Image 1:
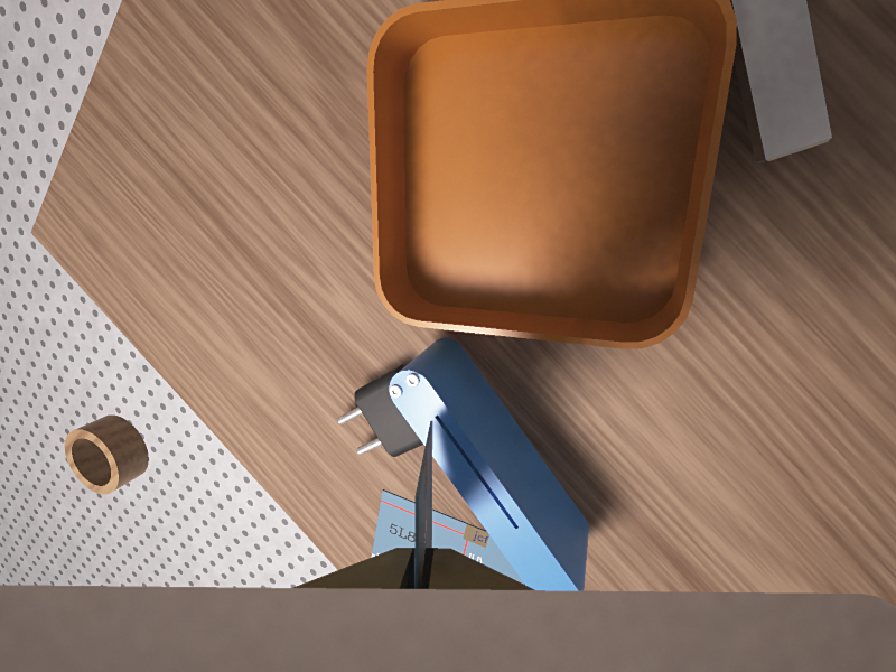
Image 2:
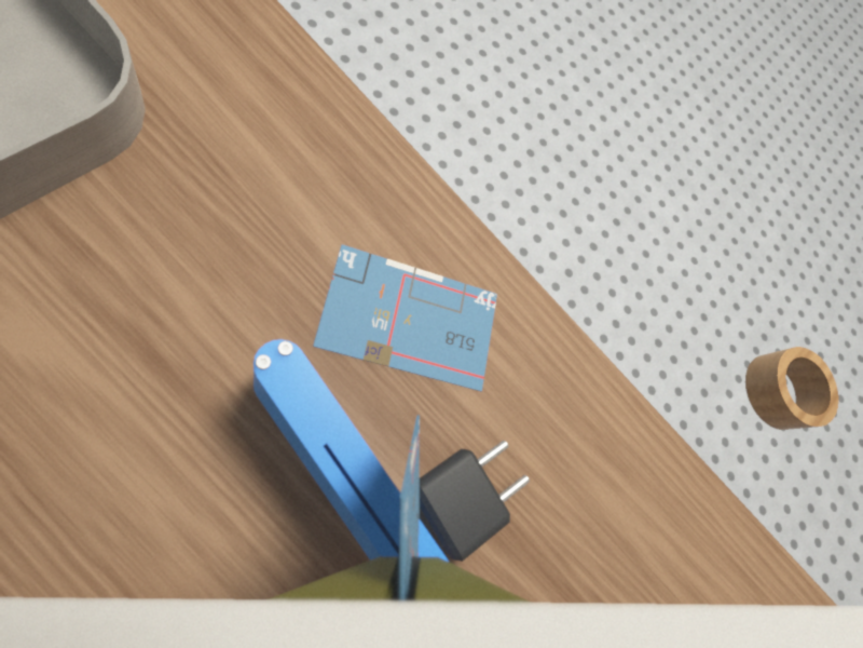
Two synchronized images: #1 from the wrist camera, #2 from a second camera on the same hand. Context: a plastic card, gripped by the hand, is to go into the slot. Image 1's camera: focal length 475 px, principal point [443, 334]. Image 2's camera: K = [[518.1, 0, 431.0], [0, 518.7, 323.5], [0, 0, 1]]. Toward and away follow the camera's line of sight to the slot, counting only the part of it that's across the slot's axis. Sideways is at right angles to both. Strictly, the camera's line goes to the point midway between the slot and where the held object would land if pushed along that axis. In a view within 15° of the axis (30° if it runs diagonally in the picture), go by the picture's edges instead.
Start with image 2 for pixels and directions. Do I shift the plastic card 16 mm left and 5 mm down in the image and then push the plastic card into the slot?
No. Swing the plastic card's back end 18 deg right and 17 deg up in the image, pivoting on its tip. Twist it 35 deg counterclockwise, as seen from its back end. Then make that move, and slide it straight in.
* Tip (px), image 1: [431, 490]
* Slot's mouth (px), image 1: [476, 472]
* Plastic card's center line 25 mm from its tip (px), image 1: [428, 514]
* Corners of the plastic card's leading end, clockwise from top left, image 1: [430, 424], [432, 424], [432, 556], [429, 556]
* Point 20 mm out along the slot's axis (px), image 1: [461, 502]
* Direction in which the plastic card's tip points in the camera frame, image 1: [0.01, 0.00, 1.00]
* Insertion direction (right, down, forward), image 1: [0.33, -0.28, 0.90]
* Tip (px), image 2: [417, 491]
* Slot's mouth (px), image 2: [368, 507]
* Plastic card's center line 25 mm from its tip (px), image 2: [414, 518]
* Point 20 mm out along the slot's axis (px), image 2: [380, 510]
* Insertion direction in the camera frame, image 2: [-0.31, 0.27, 0.91]
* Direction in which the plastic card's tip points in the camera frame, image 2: [0.01, 0.00, 1.00]
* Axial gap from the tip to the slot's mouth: 9 mm
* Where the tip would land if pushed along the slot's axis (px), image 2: [410, 490]
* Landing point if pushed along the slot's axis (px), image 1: [439, 477]
